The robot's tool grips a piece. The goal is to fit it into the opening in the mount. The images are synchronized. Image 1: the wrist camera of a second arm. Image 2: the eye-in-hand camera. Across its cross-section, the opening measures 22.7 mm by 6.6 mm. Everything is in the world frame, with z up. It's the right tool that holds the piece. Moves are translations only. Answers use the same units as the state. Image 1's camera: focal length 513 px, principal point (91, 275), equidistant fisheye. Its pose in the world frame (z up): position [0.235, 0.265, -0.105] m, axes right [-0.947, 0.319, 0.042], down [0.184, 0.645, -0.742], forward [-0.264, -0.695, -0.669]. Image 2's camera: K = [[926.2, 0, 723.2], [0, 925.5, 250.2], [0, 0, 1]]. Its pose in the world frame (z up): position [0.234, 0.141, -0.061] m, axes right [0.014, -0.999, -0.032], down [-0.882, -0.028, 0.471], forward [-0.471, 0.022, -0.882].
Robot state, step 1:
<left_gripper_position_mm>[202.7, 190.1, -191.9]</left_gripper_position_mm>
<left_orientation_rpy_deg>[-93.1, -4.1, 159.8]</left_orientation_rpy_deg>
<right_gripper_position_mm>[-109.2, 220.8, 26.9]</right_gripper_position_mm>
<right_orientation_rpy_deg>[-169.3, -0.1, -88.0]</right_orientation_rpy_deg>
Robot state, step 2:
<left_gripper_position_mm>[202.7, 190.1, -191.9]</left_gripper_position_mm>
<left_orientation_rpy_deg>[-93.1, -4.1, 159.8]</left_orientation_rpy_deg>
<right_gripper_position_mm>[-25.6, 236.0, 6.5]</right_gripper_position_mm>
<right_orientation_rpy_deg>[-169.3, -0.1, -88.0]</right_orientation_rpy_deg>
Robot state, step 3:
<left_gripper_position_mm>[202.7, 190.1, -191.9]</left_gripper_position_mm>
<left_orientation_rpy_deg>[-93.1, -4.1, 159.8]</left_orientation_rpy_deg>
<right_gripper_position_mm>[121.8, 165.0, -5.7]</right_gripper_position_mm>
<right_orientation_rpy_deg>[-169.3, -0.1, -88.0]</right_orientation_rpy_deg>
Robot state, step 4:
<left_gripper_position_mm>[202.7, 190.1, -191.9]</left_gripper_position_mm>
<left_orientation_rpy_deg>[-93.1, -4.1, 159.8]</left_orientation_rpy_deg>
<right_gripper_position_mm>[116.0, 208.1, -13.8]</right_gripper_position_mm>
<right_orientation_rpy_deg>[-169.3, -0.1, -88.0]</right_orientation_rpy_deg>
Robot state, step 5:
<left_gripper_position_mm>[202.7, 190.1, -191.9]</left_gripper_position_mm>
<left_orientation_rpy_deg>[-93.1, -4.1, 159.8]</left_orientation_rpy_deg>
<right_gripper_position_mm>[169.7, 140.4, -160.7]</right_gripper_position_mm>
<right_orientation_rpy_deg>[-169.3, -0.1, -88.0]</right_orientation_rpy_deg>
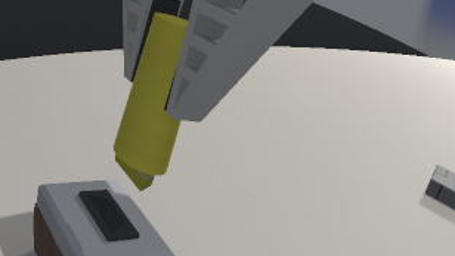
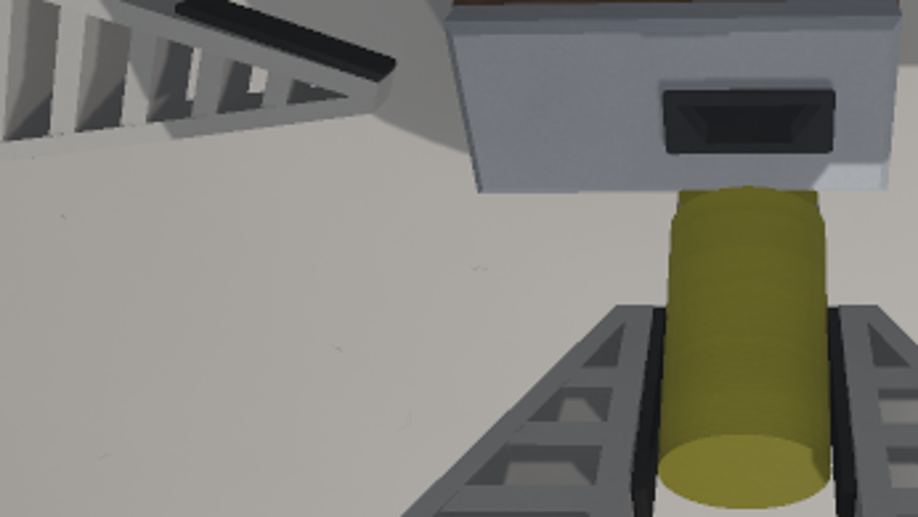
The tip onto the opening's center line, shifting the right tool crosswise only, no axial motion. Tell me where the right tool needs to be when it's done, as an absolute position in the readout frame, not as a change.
[176.3, 140.6, -160.0]

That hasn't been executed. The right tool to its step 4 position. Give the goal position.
[116.0, 208.1, -13.8]
